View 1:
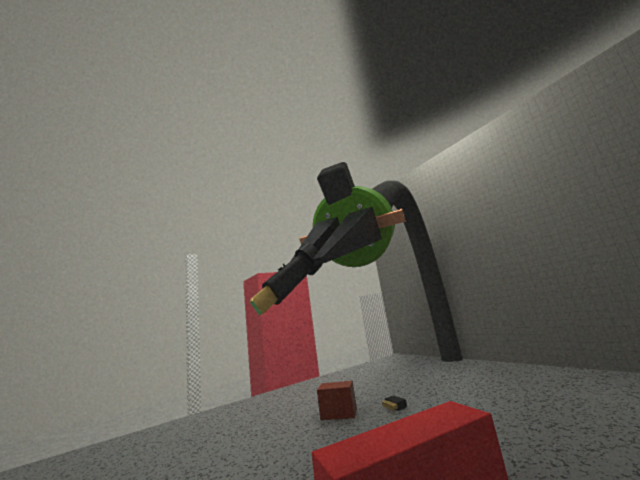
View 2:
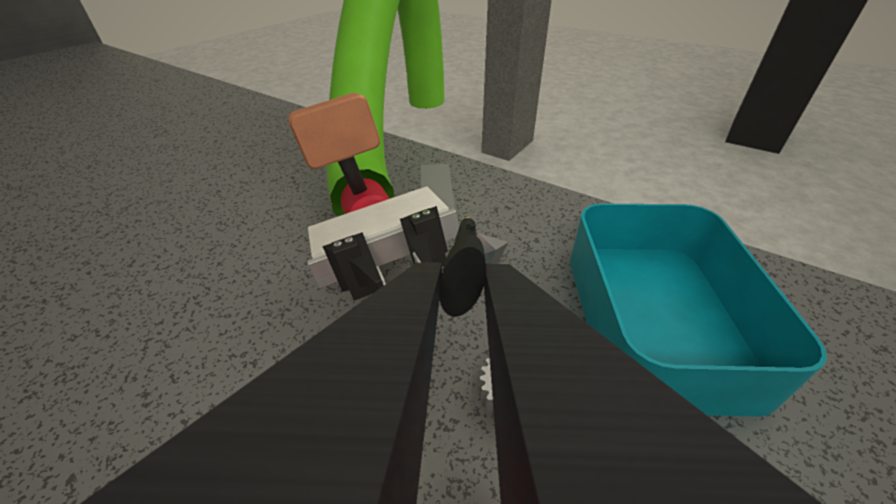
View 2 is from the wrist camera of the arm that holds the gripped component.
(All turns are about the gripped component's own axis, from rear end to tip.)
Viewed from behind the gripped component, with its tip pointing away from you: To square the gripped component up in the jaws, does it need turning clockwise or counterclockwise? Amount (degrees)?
counterclockwise, 16.9°

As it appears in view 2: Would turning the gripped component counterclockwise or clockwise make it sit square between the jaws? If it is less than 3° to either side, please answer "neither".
counterclockwise

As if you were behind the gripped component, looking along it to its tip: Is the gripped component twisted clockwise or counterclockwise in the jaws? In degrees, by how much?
clockwise, 16.9°

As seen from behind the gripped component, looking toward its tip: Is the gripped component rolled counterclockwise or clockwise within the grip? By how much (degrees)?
clockwise, 16.9°
